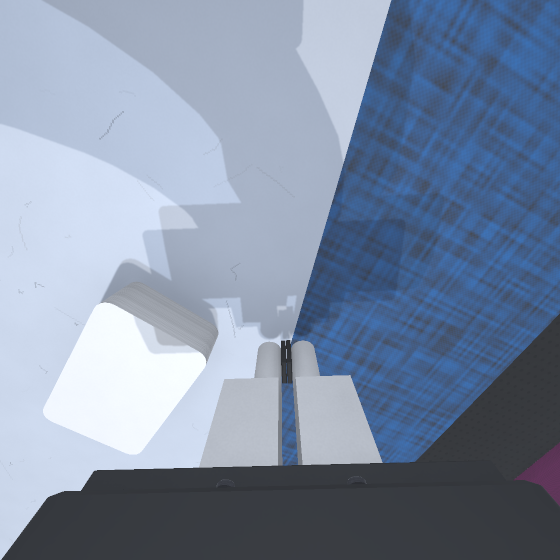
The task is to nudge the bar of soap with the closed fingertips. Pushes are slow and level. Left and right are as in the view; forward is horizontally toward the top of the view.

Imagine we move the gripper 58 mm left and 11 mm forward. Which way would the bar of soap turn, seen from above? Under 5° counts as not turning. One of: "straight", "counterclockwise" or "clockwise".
counterclockwise

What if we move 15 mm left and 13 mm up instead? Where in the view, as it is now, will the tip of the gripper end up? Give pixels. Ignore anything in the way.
(256, 365)

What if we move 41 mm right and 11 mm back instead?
(359, 365)
